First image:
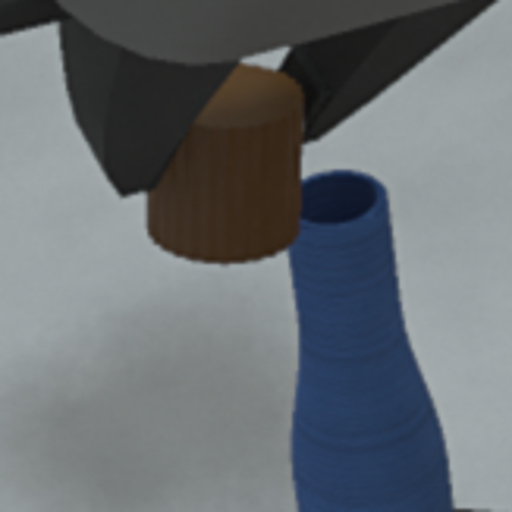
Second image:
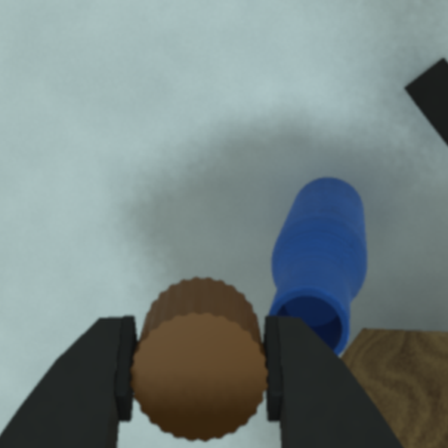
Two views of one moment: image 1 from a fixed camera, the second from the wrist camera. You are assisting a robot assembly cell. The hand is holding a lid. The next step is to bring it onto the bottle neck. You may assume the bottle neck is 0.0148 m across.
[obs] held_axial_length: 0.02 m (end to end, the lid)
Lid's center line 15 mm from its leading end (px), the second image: x=199, y=366
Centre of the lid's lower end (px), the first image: x=223, y=227
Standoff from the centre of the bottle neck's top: 5 mm

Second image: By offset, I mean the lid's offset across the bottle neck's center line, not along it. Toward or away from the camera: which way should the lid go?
Toward the camera

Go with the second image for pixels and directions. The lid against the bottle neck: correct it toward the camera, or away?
toward the camera

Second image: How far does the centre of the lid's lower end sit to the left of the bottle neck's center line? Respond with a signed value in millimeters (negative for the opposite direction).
17
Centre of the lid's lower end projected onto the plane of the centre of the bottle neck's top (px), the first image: x=227, y=256
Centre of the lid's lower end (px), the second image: x=201, y=333
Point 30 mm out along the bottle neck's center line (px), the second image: x=294, y=403
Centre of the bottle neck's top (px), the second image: x=307, y=328
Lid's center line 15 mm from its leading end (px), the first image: x=224, y=126
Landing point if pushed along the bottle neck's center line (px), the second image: x=206, y=324
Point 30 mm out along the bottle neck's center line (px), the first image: x=308, y=11

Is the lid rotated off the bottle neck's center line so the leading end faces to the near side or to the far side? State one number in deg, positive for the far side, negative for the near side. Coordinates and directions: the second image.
4.2

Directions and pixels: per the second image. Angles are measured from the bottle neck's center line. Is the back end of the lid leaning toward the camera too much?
Yes
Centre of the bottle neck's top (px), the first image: x=334, y=198
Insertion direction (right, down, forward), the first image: [0.13, 0.87, 0.47]
